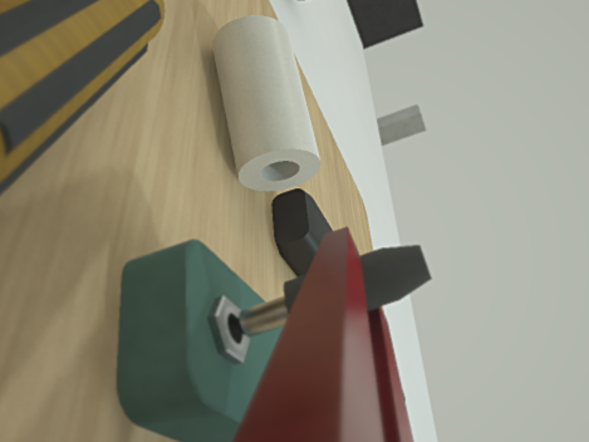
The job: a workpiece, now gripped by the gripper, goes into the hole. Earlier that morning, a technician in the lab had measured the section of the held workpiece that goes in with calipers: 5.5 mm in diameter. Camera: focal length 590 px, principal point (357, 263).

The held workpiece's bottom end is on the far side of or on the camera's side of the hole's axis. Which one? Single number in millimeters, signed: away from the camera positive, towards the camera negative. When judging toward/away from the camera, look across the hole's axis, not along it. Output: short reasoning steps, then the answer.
Leading end at (241, 325), hole at (234, 328)
Gap along the axis ≈ 0.3 mm
Pushed straight in, it lands at (240, 325)
Its miss has a component of 6.1 px away from the camera
Scale that way ≈ 2.08 px/mm
Offset = 6.1 / 2.08 = 2.9 mm
=> +2.9
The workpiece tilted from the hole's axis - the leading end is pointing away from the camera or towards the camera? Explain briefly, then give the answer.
If it were straight, the workpiece would be seen about 68° from end-on
It's seen about 71° from end-on
Its rear end leans 71 - 68 = 3° away from the camera, so its leading end points towards the camera
=> Towards
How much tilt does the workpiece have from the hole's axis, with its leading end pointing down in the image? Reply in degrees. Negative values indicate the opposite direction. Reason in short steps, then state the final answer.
Leading end at (241, 325)
30 mm back along its center line: (387, 275)
If it were straight, that would be at (388, 280)
The difference has a component of 5.6 px up in the image
At about 5.35 px/mm, that's 5.6 / 5.35 = 1.0 mm
Its rear end leans asin(1.0 / 30) = 2° that way, so its leading end points down in the image
=> +2
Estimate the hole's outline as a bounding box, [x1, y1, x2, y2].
[226, 312, 242, 344]
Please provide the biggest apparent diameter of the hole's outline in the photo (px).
32 px
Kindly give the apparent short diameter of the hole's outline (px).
13 px
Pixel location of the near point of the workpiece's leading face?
(238, 326)
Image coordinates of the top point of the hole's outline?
(230, 312)
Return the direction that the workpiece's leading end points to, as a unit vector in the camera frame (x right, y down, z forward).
[-0.94, 0.33, 0.11]
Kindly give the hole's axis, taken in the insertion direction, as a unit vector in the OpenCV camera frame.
[-0.94, 0.30, 0.18]
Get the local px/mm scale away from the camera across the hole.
2.1
